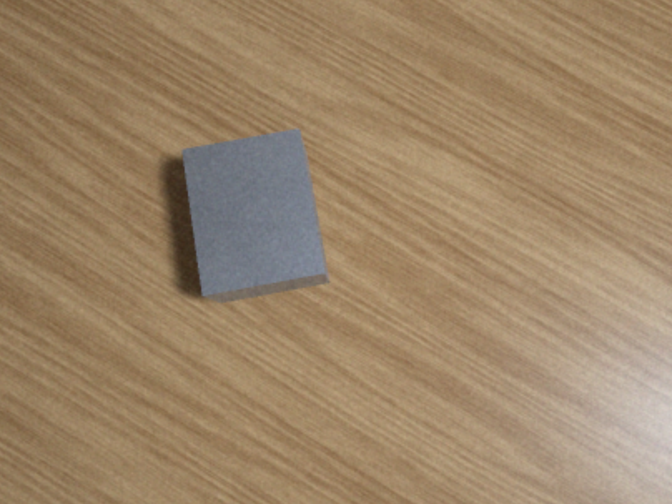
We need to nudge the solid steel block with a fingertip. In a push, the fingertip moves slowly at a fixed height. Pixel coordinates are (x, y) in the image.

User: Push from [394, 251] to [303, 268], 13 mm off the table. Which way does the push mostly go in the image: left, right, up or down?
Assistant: left

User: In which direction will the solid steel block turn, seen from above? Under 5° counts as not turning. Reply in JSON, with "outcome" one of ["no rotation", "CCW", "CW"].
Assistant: {"outcome": "CW"}
